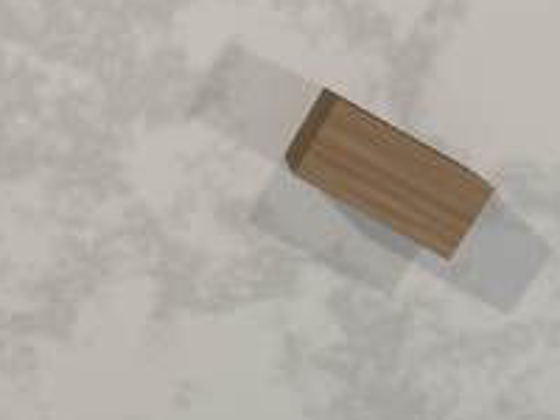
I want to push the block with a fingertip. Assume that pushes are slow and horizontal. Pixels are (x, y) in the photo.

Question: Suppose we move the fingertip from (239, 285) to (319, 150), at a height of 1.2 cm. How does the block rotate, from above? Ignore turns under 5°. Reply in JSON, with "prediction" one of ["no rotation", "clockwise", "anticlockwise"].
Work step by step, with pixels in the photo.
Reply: In the photo, it goes mostly up.
The center of mass is at (384, 171).
The push's line passes left of the center of mass.
Pushing up, left of the center of mass, turns it clockwise.
Answer: {"prediction": "clockwise"}
